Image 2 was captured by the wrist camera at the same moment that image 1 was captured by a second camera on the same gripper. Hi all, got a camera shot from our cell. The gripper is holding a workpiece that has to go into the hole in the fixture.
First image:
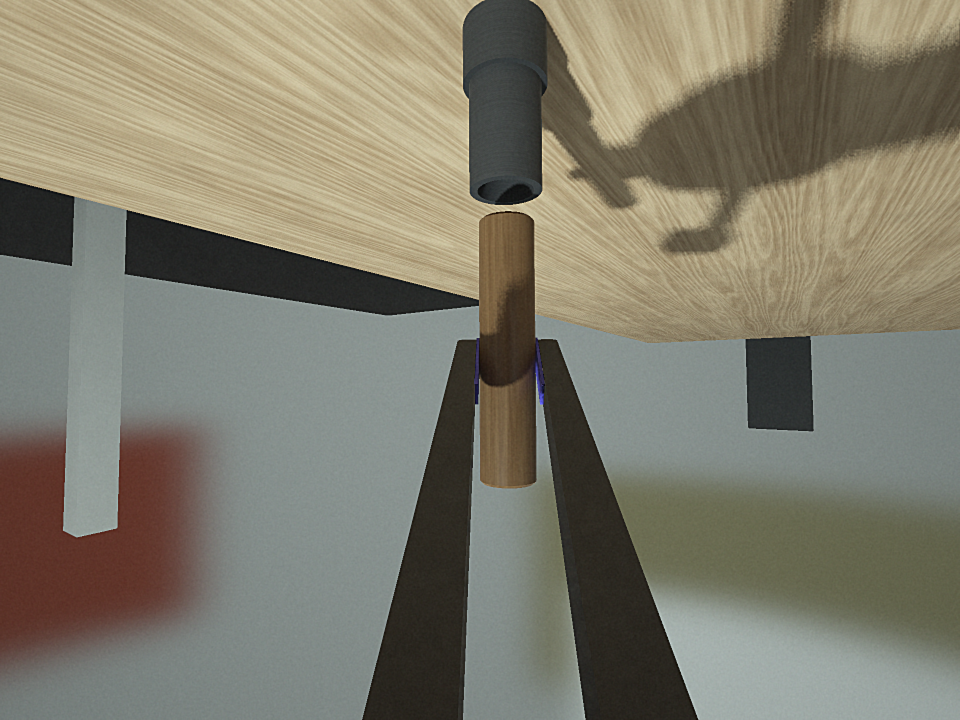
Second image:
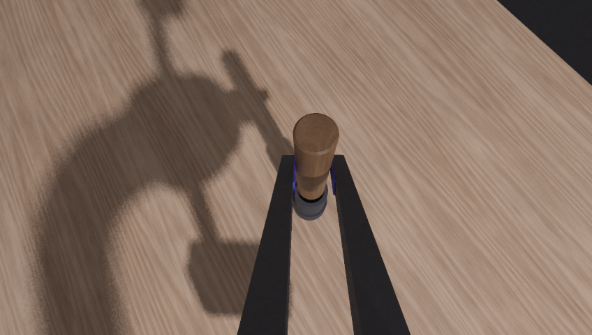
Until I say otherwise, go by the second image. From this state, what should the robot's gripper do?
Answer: It's lined up and straight, so push it straight in.
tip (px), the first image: (506, 220)
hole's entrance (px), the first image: (505, 191)
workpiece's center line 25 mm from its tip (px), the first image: (506, 297)
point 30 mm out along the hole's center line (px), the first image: (506, 284)
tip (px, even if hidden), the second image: (311, 186)
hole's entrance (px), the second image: (310, 189)
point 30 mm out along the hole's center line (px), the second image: (312, 177)
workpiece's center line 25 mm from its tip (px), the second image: (312, 175)
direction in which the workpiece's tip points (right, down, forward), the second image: [0.03, 0.31, 0.95]
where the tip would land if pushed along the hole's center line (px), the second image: (310, 189)
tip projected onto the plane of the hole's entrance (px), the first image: (506, 191)
